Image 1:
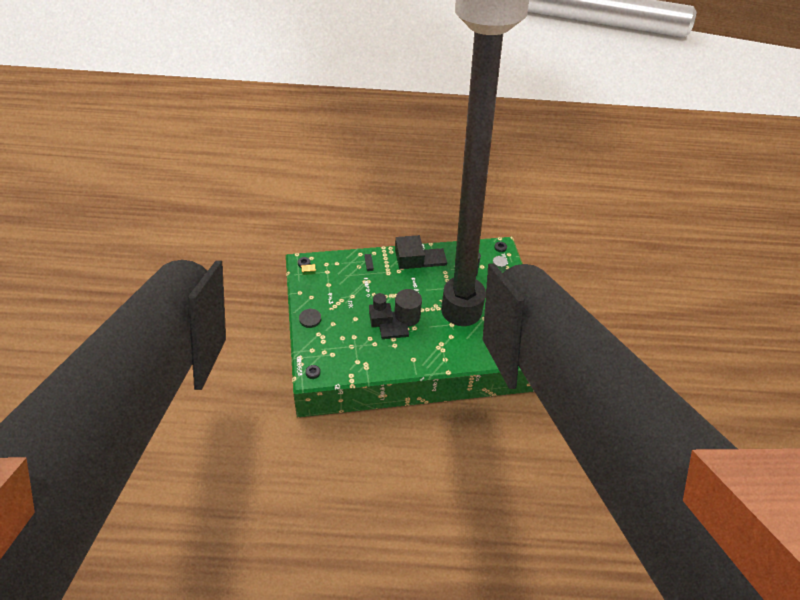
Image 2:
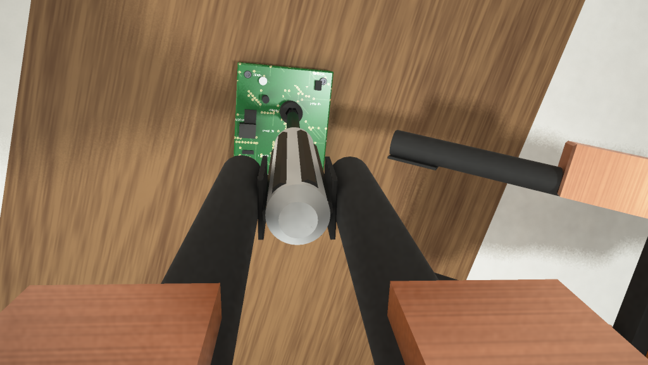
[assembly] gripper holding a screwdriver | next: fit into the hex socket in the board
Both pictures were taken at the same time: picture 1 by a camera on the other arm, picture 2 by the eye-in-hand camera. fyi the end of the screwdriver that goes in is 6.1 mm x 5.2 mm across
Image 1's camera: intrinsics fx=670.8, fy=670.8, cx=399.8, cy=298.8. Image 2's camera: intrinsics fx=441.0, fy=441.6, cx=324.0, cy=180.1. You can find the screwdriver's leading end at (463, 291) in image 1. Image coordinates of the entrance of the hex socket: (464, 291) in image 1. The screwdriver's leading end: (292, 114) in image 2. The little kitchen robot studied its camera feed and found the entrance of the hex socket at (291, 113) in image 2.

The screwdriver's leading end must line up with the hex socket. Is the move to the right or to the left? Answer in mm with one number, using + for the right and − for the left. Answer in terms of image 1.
0.4
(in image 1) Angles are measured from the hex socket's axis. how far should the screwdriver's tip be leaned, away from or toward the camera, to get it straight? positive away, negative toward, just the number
+5°
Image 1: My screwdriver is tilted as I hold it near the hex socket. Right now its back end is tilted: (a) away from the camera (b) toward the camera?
a
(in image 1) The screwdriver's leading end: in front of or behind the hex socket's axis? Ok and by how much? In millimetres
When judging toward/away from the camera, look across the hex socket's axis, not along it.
0.5 mm in front
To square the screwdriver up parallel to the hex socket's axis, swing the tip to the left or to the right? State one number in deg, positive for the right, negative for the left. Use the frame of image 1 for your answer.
-3
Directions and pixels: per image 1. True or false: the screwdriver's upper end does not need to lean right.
false
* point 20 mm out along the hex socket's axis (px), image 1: (473, 238)
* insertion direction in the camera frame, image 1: [-0.04, 0.66, 0.75]
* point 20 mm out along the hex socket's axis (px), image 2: (296, 119)
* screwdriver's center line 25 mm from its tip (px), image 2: (292, 122)
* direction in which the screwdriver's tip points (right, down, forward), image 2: [-0.08, -0.30, 0.95]
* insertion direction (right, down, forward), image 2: [-0.18, -0.29, 0.94]
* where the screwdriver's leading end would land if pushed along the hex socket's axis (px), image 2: (292, 114)
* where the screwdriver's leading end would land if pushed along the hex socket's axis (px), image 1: (463, 292)
